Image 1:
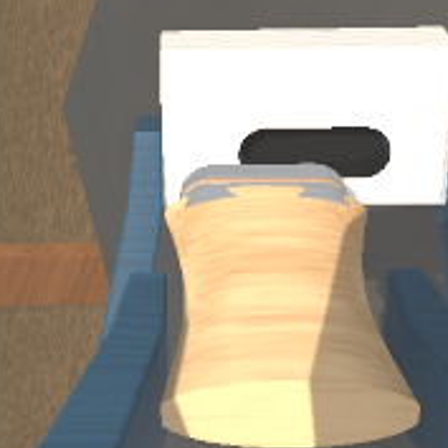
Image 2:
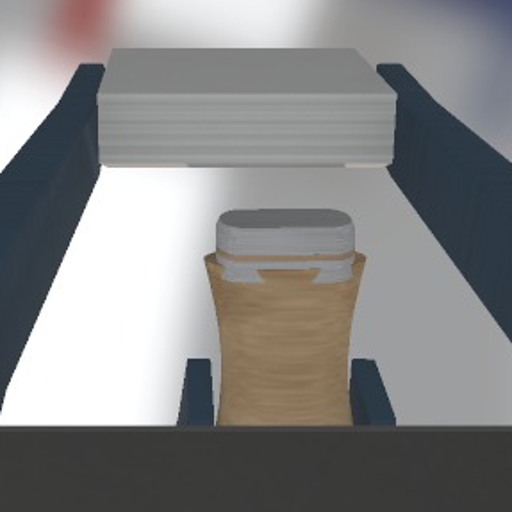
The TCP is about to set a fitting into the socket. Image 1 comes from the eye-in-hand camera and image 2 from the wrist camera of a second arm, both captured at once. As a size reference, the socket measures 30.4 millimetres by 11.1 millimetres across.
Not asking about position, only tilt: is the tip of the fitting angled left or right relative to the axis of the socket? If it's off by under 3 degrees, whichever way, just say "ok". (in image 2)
ok

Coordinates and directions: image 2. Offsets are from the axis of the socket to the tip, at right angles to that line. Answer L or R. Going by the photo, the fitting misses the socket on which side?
R

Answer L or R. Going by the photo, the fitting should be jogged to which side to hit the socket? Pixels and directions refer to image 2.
L

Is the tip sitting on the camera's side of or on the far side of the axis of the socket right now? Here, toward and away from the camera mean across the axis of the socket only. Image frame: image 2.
Far side

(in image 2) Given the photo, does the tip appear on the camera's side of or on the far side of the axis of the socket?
Far side

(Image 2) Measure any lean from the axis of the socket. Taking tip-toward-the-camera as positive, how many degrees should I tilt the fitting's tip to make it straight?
6 degrees

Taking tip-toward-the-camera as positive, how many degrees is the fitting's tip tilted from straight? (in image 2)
-6 degrees

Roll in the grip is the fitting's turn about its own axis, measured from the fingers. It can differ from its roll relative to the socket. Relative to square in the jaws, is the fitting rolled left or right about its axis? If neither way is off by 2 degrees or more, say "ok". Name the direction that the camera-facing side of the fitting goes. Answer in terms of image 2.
ok

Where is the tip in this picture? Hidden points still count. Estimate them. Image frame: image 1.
(262, 188)

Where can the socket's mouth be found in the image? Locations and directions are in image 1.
(314, 153)

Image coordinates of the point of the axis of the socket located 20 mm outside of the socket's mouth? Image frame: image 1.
(327, 196)

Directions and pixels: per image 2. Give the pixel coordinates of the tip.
(285, 218)

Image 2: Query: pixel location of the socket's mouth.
(233, 146)

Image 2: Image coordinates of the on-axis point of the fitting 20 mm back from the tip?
(284, 305)

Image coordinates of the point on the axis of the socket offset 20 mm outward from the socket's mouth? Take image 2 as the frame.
(231, 232)

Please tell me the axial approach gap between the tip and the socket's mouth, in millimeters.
16

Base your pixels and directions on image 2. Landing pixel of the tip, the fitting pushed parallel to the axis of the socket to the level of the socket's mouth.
(287, 146)

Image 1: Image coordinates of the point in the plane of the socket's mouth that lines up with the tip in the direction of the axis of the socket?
(256, 154)
